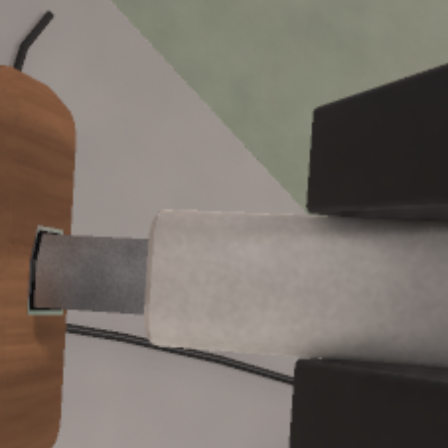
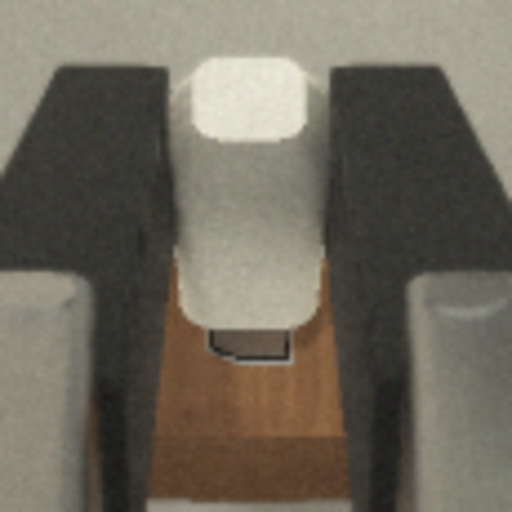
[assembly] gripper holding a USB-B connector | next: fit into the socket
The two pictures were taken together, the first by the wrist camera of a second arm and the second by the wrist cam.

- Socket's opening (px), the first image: (47, 271)
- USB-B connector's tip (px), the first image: (49, 271)
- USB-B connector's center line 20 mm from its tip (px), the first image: (240, 282)
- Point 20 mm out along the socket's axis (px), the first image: (238, 282)
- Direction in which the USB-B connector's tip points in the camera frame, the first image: [-0.96, -0.08, 0.27]
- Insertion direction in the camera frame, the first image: [-0.96, -0.08, 0.27]
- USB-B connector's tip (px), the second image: (249, 321)
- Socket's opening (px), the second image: (249, 322)
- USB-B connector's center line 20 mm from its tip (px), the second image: (249, 244)
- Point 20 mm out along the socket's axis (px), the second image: (249, 245)
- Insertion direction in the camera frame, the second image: [0.00, 0.60, 0.80]
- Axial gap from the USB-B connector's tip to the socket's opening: 0.2 mm
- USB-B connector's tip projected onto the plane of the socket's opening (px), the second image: (249, 322)
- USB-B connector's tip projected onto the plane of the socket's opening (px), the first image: (47, 271)
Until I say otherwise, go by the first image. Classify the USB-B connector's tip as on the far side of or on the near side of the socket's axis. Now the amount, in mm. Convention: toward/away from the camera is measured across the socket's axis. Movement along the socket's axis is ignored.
0.0 mm
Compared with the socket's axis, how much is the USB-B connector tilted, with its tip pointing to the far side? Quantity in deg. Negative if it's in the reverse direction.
0
